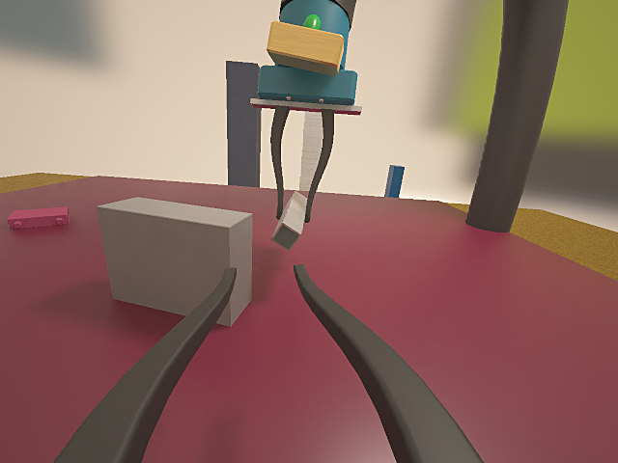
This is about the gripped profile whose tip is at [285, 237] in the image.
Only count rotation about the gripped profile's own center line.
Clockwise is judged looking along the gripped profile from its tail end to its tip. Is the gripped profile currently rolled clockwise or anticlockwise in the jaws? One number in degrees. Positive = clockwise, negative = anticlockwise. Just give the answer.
-30
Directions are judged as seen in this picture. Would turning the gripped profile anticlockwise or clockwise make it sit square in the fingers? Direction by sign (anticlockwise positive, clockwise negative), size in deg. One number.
30
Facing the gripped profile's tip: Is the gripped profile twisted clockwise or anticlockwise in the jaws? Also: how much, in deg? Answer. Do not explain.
Clockwise, 30°
